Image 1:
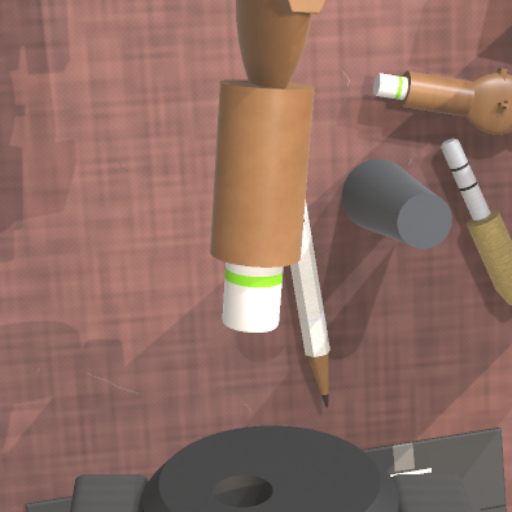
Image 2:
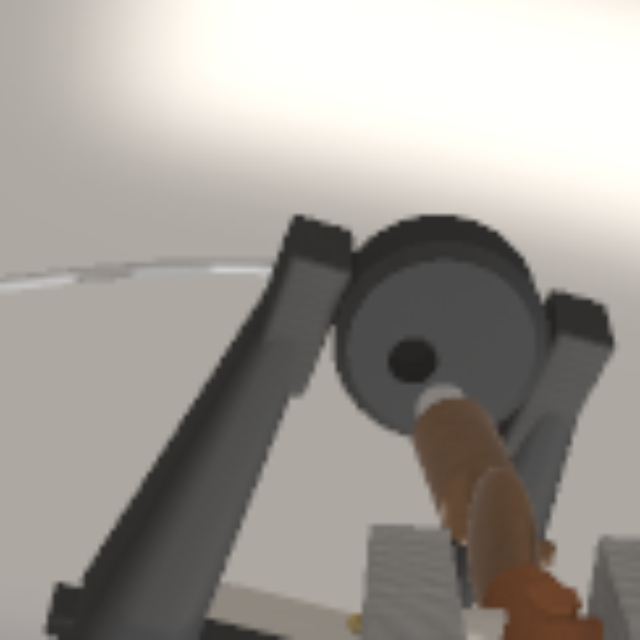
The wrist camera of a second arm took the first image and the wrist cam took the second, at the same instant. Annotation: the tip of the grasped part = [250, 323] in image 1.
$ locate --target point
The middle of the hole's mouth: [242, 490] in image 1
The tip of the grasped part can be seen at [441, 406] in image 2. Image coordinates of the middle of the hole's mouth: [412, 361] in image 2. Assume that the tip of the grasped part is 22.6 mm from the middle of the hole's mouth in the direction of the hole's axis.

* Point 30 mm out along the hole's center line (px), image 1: [232, 278]
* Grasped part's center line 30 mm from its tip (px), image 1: [266, 94]
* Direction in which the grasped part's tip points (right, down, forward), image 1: [-0.06, 0.97, 0.22]
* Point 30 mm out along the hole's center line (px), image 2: [423, 442]
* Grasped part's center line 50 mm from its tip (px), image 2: [515, 583]
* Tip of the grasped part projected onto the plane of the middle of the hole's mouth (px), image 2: [431, 348]
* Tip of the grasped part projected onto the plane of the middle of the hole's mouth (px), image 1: [256, 478]
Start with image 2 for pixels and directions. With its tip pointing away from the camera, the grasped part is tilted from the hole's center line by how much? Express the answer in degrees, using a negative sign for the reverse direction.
-1
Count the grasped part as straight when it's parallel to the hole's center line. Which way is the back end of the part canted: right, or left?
It's canted right.
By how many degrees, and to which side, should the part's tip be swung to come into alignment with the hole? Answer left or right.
6 degrees, right
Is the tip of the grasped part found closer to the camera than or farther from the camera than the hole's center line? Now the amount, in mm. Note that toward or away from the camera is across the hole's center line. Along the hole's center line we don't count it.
Closer, 1.7 mm
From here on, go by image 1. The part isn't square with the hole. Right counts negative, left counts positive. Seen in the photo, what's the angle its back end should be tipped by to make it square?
6°
